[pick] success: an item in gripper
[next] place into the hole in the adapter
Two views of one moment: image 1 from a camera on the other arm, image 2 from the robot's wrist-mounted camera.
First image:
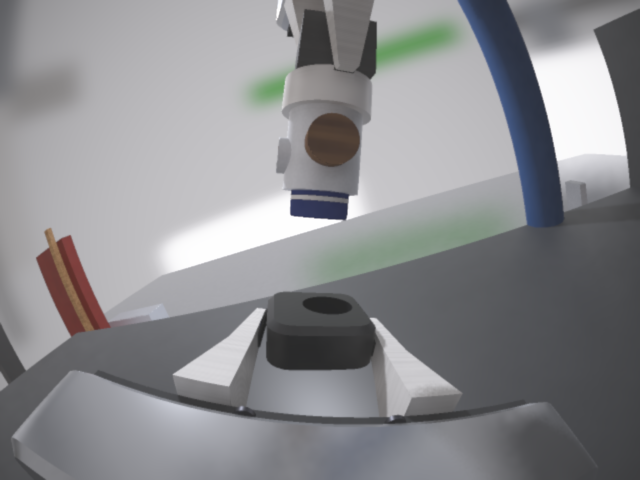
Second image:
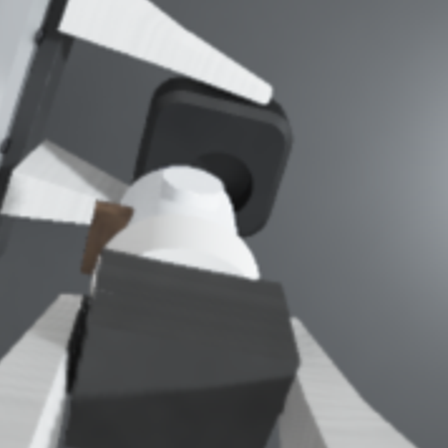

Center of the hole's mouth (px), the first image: [327, 304]
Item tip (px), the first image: [318, 218]
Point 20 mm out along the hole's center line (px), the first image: [332, 255]
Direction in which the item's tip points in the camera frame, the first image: [-0.08, 0.99, 0.11]
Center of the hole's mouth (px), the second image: [216, 186]
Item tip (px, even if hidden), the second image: [174, 203]
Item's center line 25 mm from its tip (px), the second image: [175, 261]
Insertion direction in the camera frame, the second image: [0.00, -0.33, 0.94]
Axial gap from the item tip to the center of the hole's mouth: 34.5 mm
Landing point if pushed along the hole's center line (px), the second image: [177, 147]
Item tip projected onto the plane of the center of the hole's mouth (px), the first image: [310, 317]

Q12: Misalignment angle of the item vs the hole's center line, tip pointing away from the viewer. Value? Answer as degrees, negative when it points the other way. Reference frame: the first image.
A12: -2

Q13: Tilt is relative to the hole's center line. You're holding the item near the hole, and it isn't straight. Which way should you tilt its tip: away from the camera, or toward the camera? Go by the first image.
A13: away

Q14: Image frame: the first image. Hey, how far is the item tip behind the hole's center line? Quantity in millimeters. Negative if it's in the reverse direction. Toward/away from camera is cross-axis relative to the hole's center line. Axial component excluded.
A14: -14.2

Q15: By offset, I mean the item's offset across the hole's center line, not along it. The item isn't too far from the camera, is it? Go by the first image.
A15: No, it isn't.

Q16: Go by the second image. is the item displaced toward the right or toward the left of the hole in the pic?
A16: toward the left

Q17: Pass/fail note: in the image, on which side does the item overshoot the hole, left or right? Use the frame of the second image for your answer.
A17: Left
